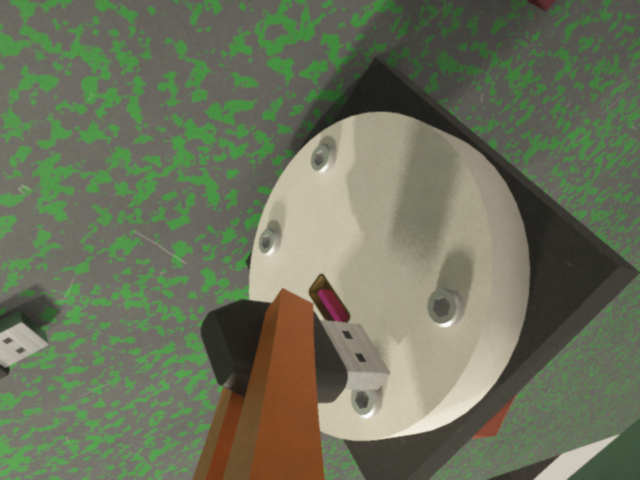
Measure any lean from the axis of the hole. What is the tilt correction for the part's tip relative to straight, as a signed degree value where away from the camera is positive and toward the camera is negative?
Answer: +3°
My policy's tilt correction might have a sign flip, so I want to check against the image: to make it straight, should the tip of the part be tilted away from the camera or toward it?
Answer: The tip should be tilted away from the camera.
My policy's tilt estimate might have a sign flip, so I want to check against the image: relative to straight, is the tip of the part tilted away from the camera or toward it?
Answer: The tip is tilted toward the camera.
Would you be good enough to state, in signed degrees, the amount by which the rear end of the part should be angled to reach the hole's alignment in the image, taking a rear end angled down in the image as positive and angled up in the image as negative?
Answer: +2°
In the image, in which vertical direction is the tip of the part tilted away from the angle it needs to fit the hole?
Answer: Down
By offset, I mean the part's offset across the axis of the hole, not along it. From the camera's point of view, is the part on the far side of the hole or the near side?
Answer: The near side
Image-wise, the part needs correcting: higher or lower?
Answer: Higher
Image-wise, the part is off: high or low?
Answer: Low
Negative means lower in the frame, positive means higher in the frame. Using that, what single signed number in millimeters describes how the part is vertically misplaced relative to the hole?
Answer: -9.9 mm
